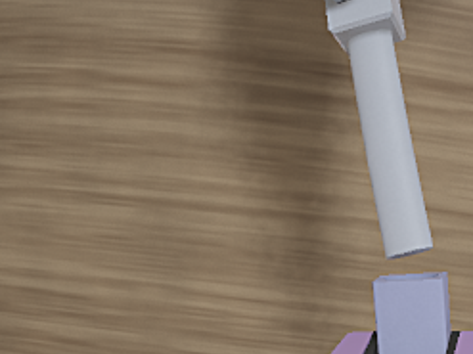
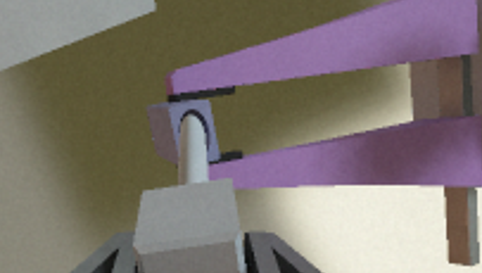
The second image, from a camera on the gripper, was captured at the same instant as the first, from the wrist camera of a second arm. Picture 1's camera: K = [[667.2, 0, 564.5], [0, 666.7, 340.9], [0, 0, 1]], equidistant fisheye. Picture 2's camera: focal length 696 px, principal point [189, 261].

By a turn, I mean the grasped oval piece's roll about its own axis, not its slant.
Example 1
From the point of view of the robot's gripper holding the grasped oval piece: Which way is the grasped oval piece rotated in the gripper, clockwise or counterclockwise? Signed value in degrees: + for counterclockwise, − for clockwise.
9.1
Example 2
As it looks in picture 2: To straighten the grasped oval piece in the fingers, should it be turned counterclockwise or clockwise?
Clockwise
